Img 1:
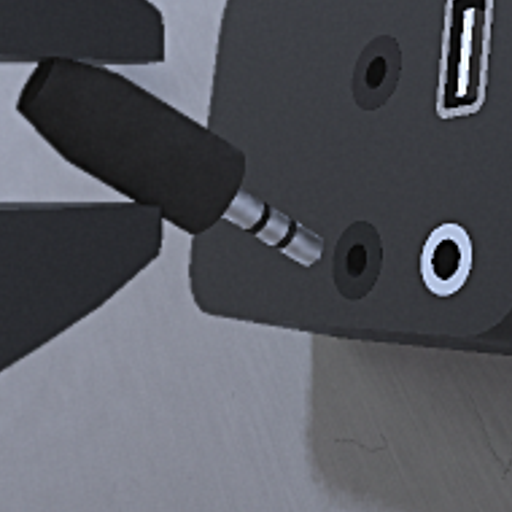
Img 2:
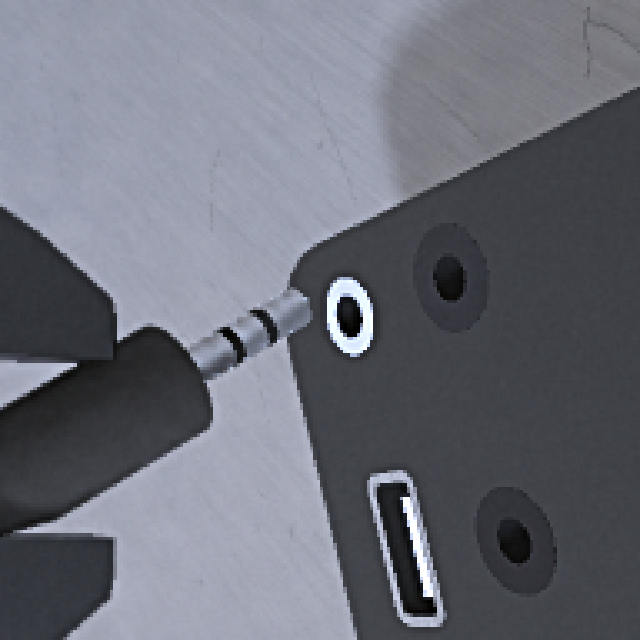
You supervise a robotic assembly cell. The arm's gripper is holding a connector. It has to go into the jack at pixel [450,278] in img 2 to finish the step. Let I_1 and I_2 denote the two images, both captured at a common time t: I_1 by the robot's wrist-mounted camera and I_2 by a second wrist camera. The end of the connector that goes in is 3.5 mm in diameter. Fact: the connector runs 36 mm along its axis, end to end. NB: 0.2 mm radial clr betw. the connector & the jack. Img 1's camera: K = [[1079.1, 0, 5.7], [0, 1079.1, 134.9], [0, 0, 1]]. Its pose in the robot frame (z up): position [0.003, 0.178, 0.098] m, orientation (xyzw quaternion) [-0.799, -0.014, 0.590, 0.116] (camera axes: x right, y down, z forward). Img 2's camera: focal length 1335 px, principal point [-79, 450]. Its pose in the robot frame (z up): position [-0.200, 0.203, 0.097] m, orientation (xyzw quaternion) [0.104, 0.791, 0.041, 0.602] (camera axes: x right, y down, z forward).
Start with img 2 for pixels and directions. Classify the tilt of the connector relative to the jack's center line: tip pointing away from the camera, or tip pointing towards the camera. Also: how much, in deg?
0°
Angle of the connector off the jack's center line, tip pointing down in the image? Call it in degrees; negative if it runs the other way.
-18
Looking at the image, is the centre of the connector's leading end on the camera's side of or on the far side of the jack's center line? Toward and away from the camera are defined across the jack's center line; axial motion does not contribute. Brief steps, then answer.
Img 2: tip at [302, 303], jack at [450, 278]
Img 1: tip at [315, 253], jack at [356, 260]
Let g be the gap along the axis, d the offset away from img 2's camera, and s the offset downward in img 2
s ≈ -0.2 mm
In img 2 it looks 12.1 mm out along the axis: 0.79 g + 0.62 d = 12.1
In img 1 it looks 4.2 mm out along the axis: 0.82 g - 0.57 d = 4.2
Solving: g = 9.9 mm, d = 6.9 mm
Final answer: far side
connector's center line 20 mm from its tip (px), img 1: [166, 162]
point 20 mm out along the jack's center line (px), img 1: [203, 229]
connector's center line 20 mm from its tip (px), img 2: [116, 412]
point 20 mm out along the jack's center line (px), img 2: [241, 316]
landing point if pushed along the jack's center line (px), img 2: [399, 286]
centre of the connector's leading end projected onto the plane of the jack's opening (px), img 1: [393, 268]
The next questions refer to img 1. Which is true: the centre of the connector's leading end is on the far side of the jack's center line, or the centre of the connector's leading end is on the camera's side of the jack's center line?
camera's side
